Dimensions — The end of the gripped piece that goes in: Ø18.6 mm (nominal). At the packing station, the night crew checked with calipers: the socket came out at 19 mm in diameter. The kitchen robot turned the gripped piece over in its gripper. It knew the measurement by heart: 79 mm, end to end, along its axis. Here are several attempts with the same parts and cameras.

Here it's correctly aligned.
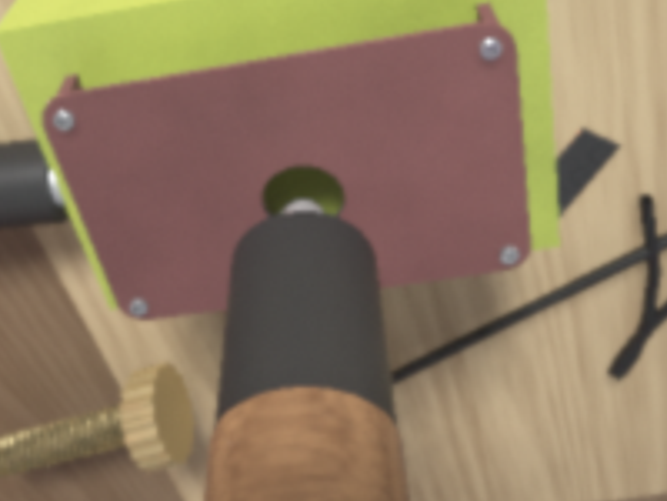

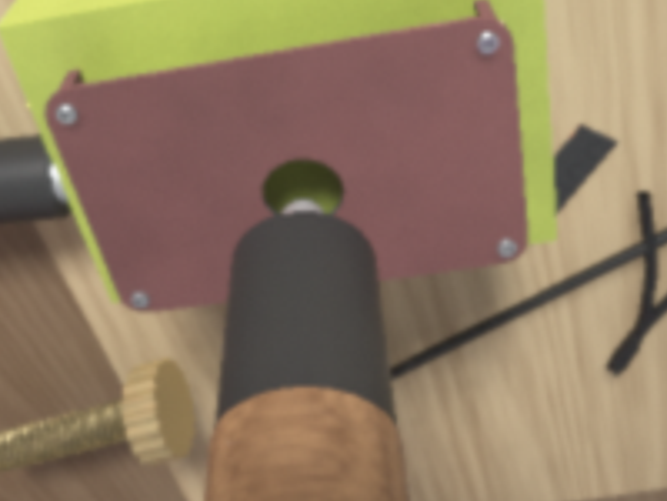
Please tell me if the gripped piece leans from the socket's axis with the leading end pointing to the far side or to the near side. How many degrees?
0°
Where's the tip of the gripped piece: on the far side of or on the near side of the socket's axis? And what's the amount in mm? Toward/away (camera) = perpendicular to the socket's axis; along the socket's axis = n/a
0.0 mm
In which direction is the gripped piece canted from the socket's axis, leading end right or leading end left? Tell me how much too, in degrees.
0°
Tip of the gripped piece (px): (303, 215)
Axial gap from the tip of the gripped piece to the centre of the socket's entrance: 7.9 mm

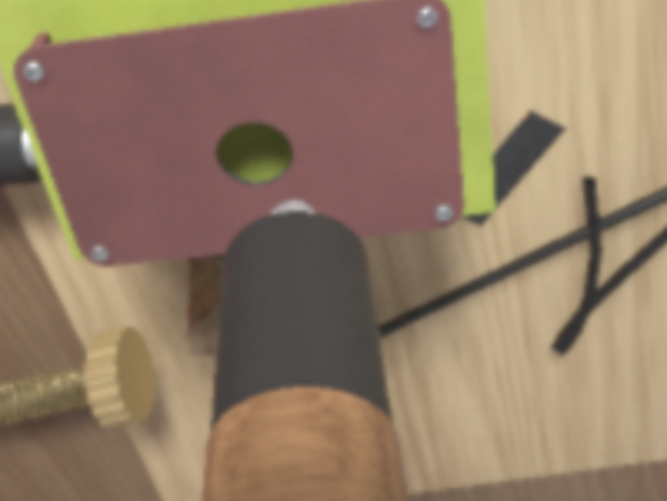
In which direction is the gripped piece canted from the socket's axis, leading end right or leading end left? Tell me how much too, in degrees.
2° left
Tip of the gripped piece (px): (293, 215)
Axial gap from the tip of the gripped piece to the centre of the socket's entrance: 22.0 mm

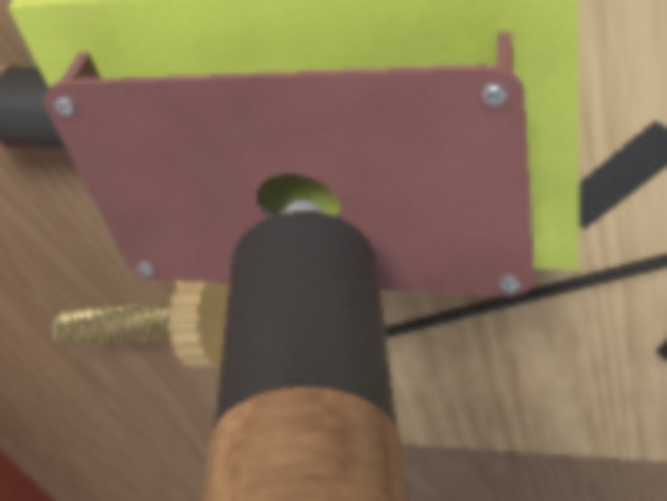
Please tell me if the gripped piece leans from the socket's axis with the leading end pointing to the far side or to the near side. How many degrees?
12° to the far side
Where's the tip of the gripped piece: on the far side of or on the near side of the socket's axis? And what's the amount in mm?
0.3 mm to the near side
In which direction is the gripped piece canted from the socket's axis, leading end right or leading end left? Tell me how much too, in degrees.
9° left
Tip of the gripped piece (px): (303, 215)
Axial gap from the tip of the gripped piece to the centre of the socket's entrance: 3.1 mm

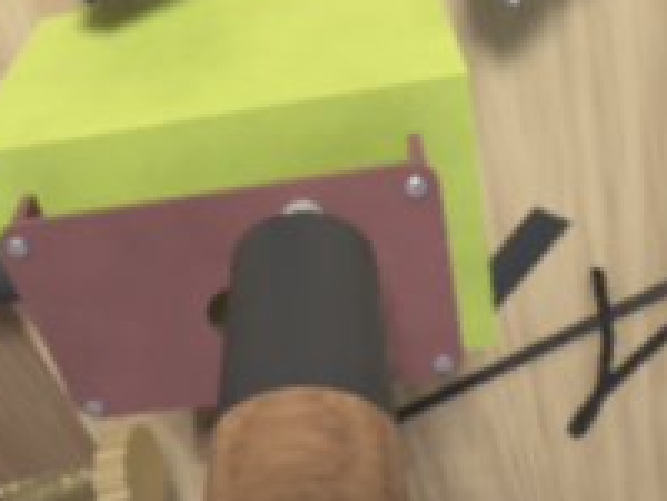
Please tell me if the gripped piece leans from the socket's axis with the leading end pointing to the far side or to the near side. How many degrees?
0°
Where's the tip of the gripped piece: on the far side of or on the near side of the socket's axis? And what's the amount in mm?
31.5 mm to the near side
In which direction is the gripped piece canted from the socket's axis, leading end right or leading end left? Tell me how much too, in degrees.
0°
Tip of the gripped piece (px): (303, 215)
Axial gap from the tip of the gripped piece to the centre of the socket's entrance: 0.8 mm

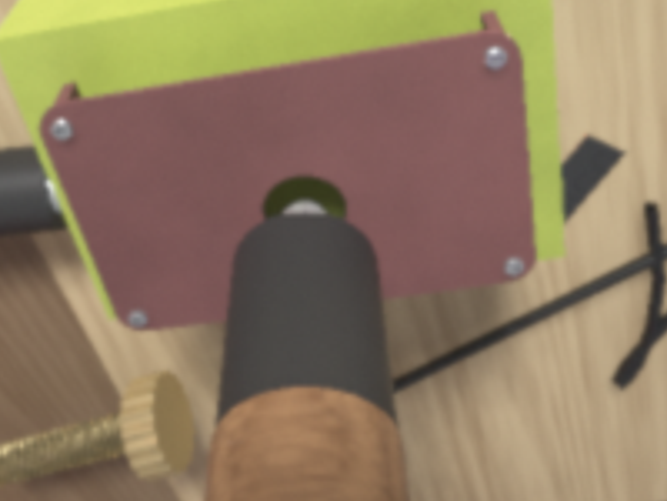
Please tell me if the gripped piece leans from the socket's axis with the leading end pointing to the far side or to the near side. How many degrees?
0°
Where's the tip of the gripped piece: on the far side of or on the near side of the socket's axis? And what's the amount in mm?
0.0 mm
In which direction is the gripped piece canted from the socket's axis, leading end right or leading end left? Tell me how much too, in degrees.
0°
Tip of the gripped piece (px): (304, 216)
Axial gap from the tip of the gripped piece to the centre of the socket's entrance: 2.4 mm

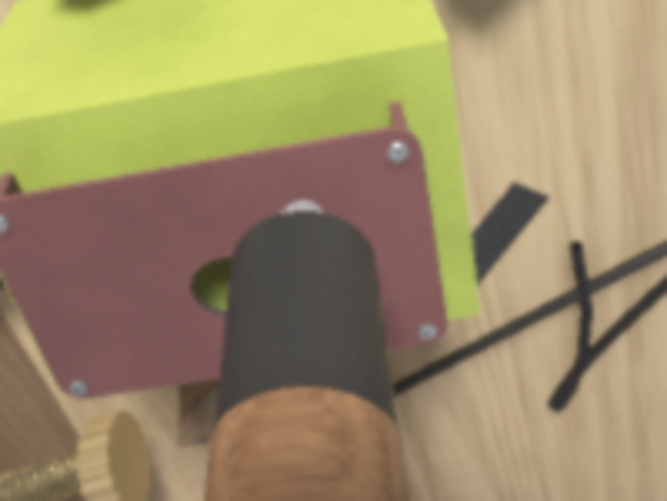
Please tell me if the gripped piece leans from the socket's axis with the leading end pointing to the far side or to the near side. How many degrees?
0°
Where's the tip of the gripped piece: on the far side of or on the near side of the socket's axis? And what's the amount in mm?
25.2 mm to the near side
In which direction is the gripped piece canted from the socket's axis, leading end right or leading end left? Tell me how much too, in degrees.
2° right
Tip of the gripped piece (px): (303, 215)
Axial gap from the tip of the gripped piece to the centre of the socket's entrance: 4.0 mm

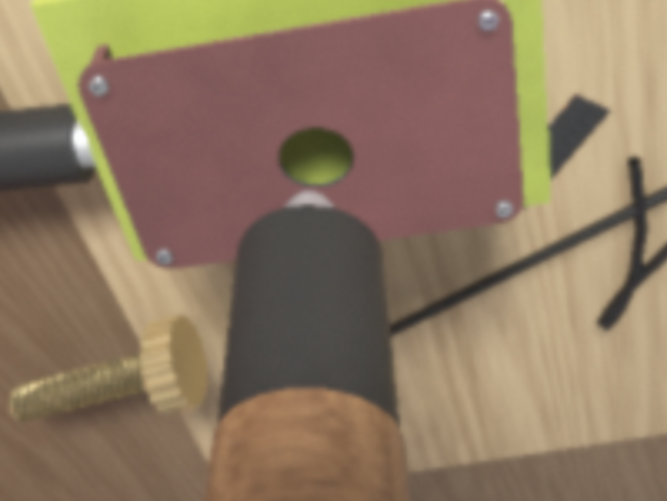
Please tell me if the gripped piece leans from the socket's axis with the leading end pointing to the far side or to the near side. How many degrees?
0°
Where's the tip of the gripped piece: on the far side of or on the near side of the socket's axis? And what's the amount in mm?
5.6 mm to the near side
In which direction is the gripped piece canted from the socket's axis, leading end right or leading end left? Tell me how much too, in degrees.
1° right
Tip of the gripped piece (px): (309, 206)
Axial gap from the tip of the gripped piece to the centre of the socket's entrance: 23.4 mm
